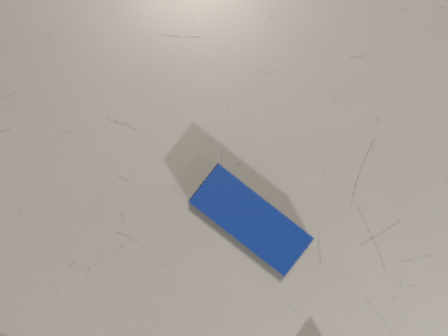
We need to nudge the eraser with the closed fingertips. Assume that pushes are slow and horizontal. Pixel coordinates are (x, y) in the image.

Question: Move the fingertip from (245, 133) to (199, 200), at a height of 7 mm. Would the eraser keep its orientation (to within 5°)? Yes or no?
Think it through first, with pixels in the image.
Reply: In the image, it goes mostly down.
The center of mass is at (250, 219).
The push's line passes left of the center of mass.
Pushing down, left of the center of mass, turns it counterclockwise.
Answer: No
